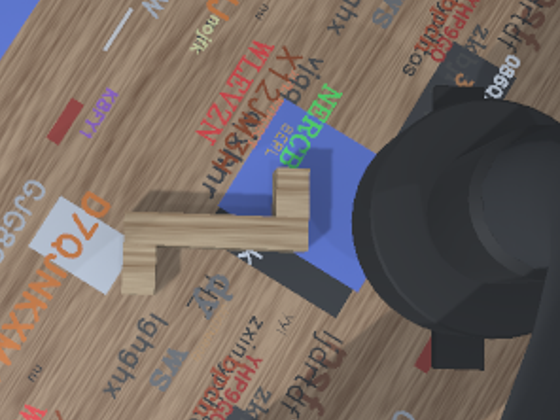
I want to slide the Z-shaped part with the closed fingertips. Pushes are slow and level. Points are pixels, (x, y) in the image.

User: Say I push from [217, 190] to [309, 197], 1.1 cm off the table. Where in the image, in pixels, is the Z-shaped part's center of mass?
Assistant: [215, 232]

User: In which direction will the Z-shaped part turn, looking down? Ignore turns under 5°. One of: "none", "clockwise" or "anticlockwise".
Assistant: clockwise
